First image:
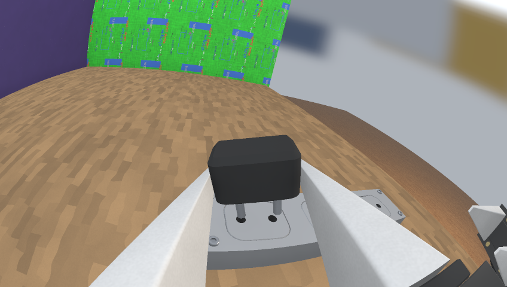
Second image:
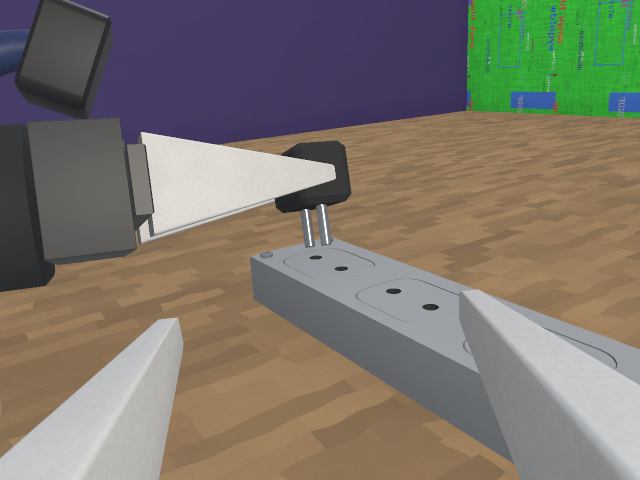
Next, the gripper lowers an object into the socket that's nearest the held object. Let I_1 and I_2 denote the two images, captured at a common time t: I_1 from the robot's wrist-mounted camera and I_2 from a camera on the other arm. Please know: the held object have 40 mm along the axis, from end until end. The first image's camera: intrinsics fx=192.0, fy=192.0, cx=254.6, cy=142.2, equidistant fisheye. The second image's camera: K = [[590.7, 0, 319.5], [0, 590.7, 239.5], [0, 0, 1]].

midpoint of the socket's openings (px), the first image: [257, 219]
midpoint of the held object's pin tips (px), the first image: [259, 214]
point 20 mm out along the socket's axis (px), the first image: [266, 193]
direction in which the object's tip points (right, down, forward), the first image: [0.08, 0.92, 0.40]
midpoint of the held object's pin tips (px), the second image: [318, 246]
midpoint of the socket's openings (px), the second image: [328, 262]
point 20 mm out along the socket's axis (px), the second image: [325, 216]
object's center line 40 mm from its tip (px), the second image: [305, 150]
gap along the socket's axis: 7.8 mm
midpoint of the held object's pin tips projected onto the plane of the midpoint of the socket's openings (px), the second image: [319, 264]
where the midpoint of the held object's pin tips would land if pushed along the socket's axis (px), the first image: [256, 223]

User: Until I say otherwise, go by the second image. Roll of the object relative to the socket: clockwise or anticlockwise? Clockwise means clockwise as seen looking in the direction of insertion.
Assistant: clockwise

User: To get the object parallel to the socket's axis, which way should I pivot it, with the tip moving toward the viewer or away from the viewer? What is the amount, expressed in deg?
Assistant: away, 17°

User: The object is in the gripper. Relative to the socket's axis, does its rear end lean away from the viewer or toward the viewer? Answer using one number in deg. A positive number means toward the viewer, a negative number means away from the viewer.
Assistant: -17
